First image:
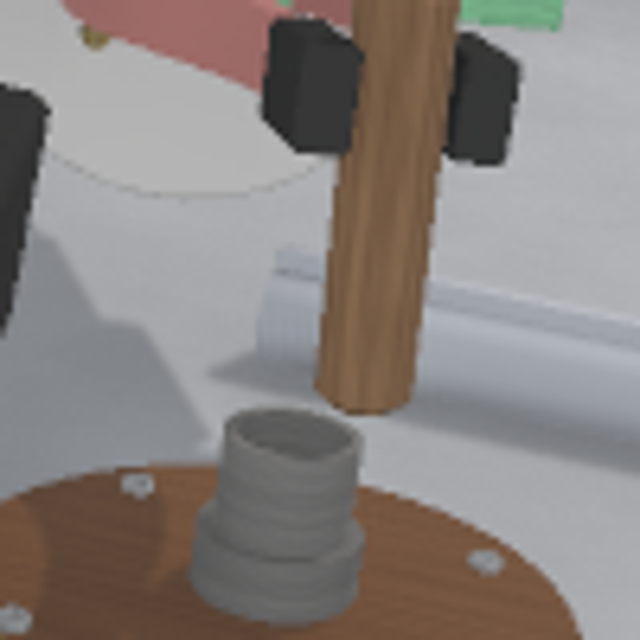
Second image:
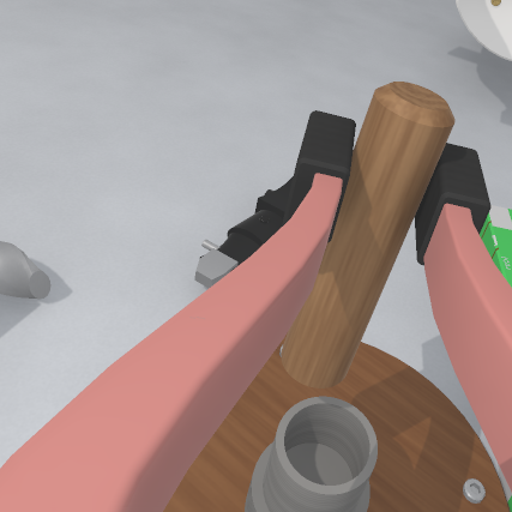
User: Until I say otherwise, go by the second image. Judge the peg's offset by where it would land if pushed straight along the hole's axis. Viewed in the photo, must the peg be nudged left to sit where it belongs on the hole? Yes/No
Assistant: No

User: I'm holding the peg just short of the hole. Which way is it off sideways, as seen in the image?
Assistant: Left.

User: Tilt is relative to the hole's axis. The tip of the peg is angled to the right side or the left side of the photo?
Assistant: It is angled to the left side.

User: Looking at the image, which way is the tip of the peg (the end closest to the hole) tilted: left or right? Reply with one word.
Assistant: left

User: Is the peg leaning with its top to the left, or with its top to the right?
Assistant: Top to the right

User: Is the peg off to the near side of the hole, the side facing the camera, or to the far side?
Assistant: far

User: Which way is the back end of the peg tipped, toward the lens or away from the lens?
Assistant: Away from the lens

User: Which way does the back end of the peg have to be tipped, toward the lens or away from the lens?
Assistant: Toward the lens

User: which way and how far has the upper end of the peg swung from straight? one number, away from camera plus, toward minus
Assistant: +5°
